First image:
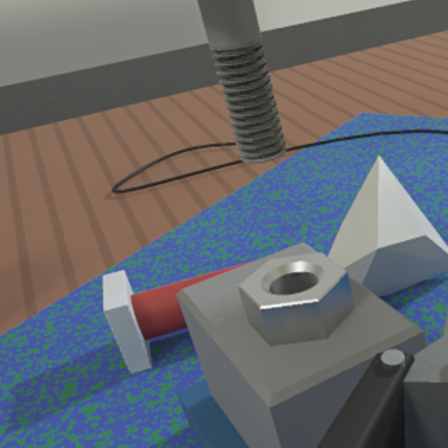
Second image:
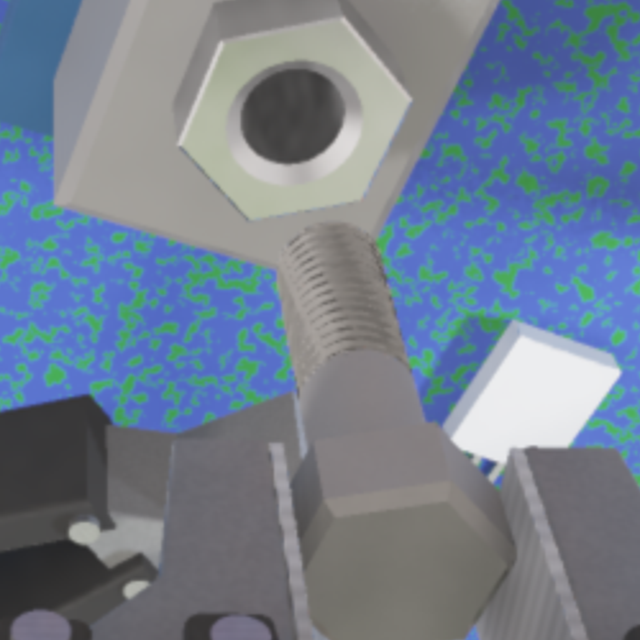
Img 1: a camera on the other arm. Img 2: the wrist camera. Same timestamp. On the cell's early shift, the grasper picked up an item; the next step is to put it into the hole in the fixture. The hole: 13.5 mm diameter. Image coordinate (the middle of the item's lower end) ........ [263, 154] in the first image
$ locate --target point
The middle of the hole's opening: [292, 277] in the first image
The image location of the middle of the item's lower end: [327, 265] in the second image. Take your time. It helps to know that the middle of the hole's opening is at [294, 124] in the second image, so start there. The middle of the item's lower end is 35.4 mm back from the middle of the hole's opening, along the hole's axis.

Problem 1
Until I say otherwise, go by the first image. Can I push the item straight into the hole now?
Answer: Yes. It's lined up and straight, so push it straight in.
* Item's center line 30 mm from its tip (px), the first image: [231, 25]
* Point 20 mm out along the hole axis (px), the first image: [276, 211]
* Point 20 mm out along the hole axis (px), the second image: [312, 198]
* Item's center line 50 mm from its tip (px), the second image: [390, 546]
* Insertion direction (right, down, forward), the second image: [0.03, -0.61, 0.79]
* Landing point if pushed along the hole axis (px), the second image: [294, 125]
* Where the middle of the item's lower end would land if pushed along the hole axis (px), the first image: [293, 278]
